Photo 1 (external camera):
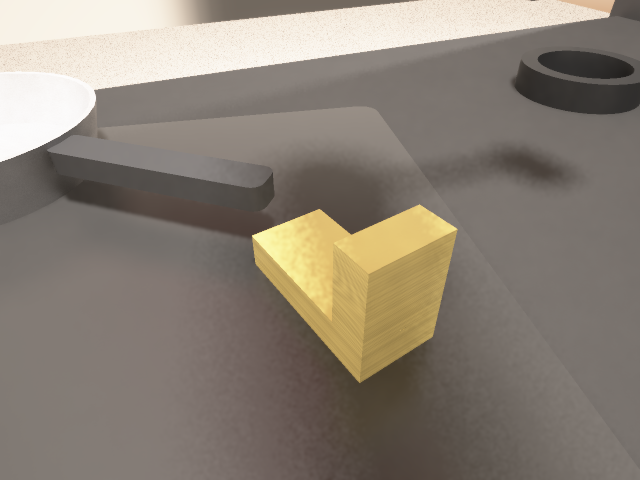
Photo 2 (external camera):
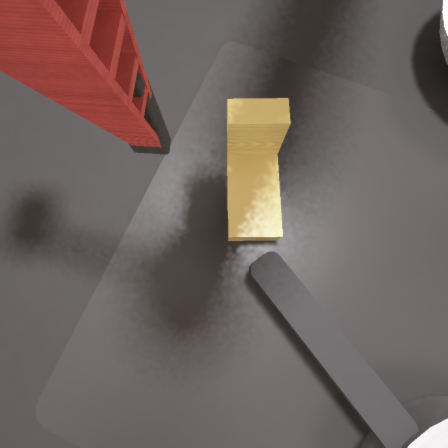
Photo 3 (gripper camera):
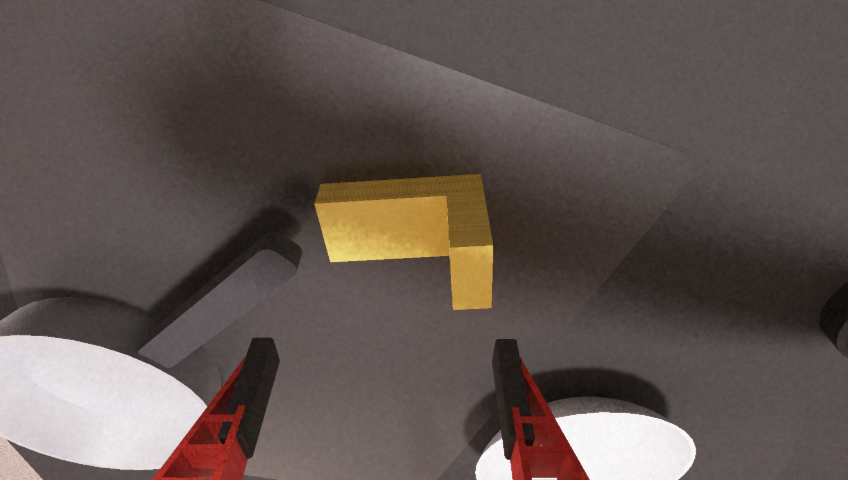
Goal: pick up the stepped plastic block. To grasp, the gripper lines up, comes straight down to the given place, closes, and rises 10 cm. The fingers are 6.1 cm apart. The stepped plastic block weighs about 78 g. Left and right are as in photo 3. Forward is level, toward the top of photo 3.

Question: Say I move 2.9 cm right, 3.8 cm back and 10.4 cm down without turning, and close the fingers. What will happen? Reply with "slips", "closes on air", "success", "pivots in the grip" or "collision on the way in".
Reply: success

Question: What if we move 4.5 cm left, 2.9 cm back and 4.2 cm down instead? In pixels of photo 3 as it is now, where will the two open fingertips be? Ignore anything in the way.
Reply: (204, 307) and (360, 308)
